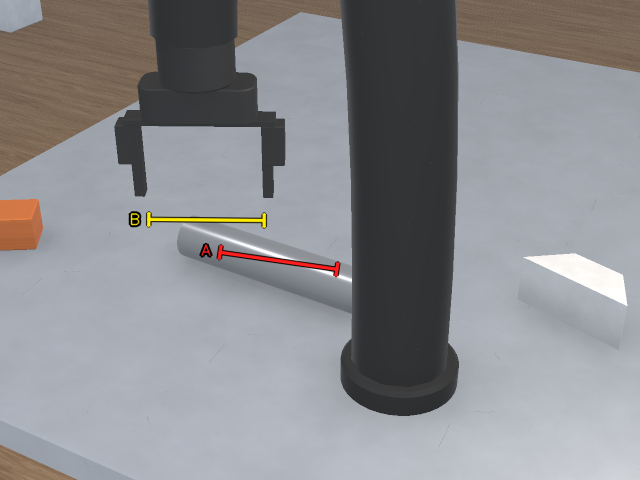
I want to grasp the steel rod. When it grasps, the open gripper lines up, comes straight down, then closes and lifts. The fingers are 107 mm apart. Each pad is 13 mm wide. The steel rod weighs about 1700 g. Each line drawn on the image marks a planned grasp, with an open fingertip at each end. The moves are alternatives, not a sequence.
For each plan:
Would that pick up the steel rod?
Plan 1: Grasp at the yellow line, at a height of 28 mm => No
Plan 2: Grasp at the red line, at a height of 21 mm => No
